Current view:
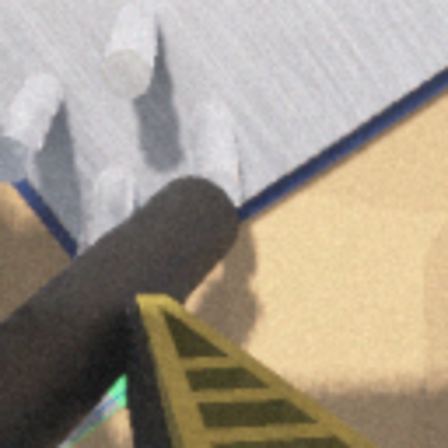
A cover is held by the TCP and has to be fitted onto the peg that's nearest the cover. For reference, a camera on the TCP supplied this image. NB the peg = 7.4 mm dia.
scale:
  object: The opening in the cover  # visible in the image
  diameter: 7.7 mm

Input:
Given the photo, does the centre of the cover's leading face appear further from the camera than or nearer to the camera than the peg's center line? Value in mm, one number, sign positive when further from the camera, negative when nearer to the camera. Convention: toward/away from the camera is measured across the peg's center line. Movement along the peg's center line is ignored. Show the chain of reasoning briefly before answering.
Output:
Leading end at (196, 219), peg at (215, 193)
Gap along the axis ≈ 16.3 mm
Pushed straight on, it lands at (196, 179)
Its miss has a component of 14.1 px nearer to the camera
Scale that way ≈ 6.52 px/mm
Offset = 14.1 / 6.52 = 2.2 mm
=> -2.2

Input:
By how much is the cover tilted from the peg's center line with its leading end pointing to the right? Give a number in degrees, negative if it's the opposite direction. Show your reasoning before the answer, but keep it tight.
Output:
Leading end at (196, 219)
50 mm back along its center line: (9, 402)
If it were straight, that would be at (192, 411)
The difference has a component of 186.2 px to the left
At about 10.66 px/mm, that's 186.2 / 10.66 = 17.5 mm
Its tail end leans asin(17.5 / 50) = 20° that way, so its leading end points to the right
=> +20

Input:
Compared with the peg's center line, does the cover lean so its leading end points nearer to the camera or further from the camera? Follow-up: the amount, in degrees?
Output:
1° nearer
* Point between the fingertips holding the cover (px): (14, 353)
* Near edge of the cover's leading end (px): (195, 175)
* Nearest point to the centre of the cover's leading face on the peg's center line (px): (217, 234)
